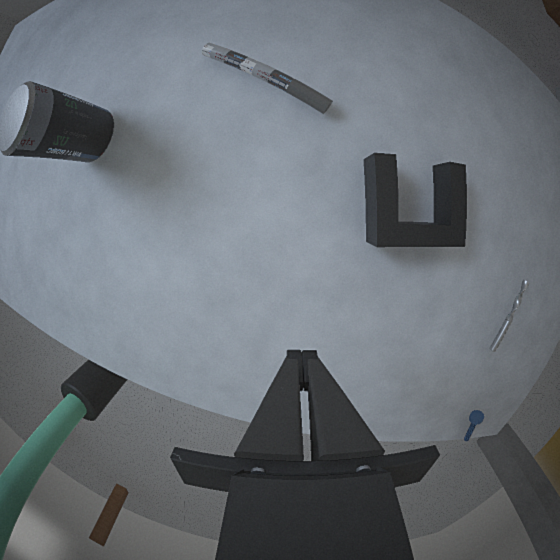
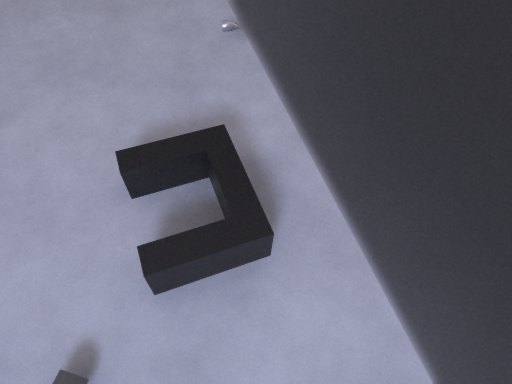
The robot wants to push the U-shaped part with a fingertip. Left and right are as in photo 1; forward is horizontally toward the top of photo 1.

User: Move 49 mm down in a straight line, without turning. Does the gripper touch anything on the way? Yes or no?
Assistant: No
